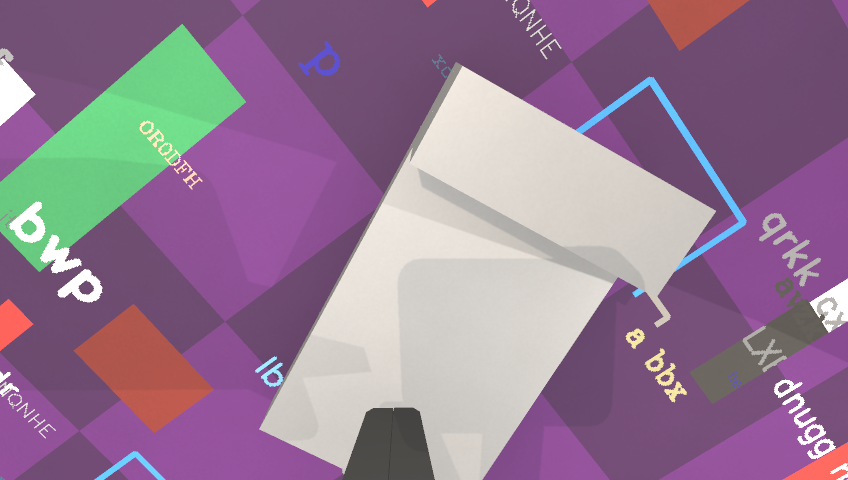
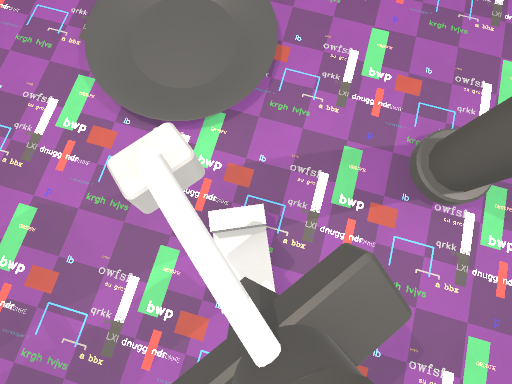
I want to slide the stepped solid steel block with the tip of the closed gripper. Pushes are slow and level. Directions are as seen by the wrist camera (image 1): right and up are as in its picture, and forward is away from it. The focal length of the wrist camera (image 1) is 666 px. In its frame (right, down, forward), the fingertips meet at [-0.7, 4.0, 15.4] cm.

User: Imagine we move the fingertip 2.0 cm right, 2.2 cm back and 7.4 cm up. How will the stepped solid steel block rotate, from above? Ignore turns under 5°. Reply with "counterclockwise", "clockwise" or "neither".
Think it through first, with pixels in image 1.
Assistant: The push goes from [393, 414] to [487, 68].
In image 1, it goes mostly up.
The center of mass is at [473, 279]. Projected to the push's height, it's at [478, 308].
The push's line passes left of the center of mass.
Pushing up, left of the center of mass, turns it clockwise.
Answer: clockwise

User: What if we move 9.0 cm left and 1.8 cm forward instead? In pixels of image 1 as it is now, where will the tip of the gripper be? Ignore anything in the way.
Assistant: [46, 396]

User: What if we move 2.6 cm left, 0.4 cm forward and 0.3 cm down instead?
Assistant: [286, 425]

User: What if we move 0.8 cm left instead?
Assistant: [358, 414]

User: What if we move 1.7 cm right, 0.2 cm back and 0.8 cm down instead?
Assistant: [466, 450]

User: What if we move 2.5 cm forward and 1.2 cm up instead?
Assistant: [398, 345]
